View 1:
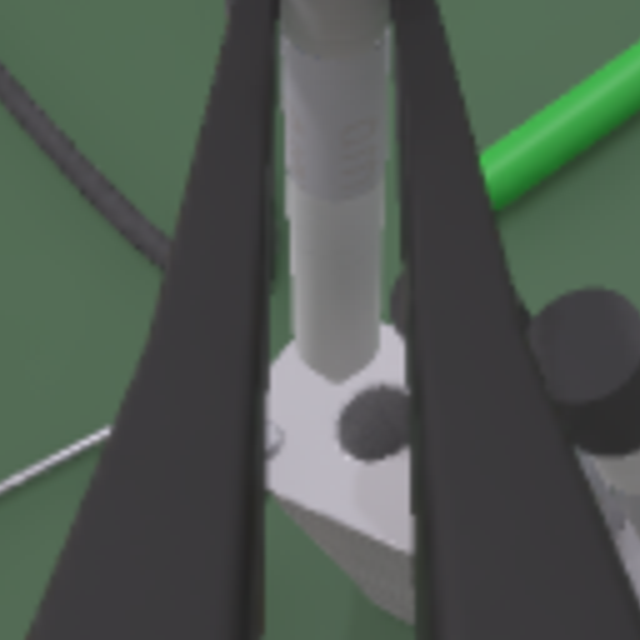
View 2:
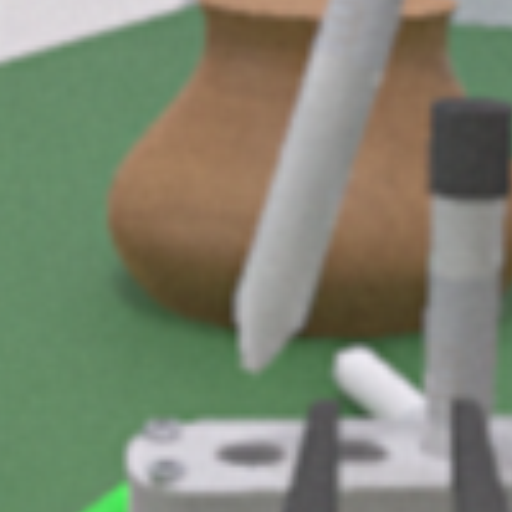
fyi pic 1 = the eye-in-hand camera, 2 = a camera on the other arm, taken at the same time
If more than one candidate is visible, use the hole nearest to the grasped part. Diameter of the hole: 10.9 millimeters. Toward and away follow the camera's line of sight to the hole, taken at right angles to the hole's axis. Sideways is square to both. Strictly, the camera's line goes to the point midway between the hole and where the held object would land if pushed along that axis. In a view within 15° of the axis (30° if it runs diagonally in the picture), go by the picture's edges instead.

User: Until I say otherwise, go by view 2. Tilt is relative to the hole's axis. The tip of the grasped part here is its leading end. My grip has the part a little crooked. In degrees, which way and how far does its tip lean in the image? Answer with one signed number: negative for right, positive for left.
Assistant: 17.1°
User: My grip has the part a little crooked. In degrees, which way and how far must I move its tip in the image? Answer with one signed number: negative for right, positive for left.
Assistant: -17.1°
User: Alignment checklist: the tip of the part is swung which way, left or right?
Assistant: left
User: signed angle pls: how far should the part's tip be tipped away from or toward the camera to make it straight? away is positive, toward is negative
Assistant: +12.0°
